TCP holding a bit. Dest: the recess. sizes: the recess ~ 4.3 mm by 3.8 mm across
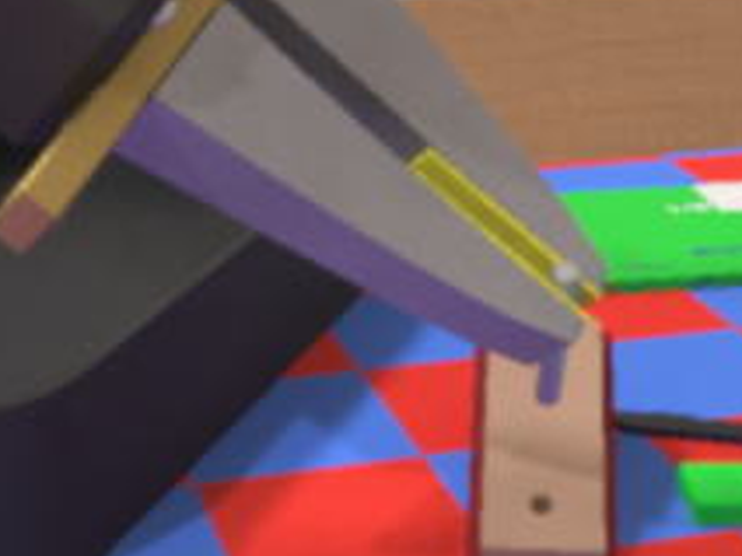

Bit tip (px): [546, 398]
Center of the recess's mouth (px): [541, 504]
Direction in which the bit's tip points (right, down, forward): [-0.02, 0.62, 0.78]
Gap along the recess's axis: 24 mm
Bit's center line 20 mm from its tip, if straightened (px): [551, 309]
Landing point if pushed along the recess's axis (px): [541, 492]

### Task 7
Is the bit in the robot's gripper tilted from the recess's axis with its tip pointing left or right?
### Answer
Left

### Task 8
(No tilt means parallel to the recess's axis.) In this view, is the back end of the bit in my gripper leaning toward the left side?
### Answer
No

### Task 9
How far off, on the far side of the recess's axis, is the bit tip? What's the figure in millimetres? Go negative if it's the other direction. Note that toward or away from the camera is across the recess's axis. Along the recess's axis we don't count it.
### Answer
2

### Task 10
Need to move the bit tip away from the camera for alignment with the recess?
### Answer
No

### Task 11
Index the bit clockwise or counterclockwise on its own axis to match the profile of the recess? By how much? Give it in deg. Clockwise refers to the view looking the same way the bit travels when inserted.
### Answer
Can't tell exactly from this view: probably between 13° counterclockwise and 55° counterclockwise. A closer look or another angle would help.

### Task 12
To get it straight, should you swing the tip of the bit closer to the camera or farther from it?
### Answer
closer

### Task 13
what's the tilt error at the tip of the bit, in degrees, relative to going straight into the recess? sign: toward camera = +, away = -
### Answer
-4°
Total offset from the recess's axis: 2 mm
